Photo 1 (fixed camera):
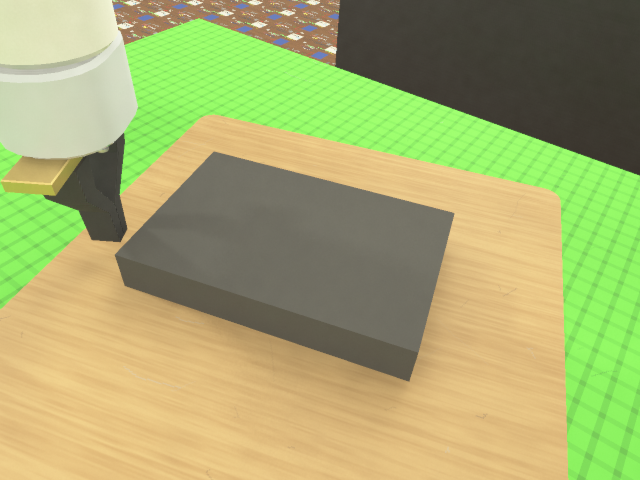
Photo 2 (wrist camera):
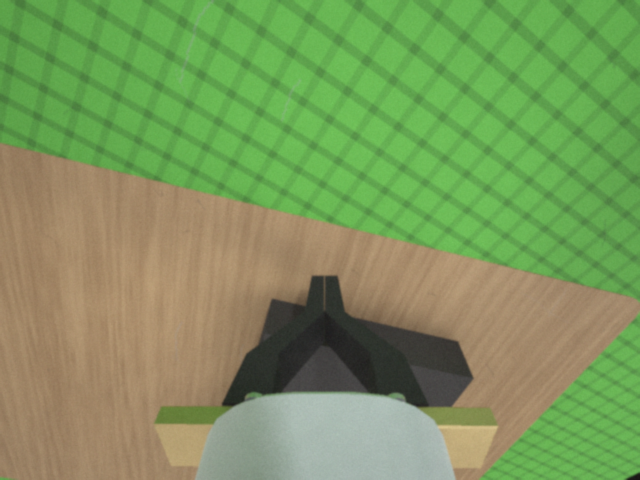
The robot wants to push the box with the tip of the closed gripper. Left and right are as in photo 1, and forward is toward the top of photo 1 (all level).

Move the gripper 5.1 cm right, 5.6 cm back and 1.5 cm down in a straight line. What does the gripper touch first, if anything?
The box
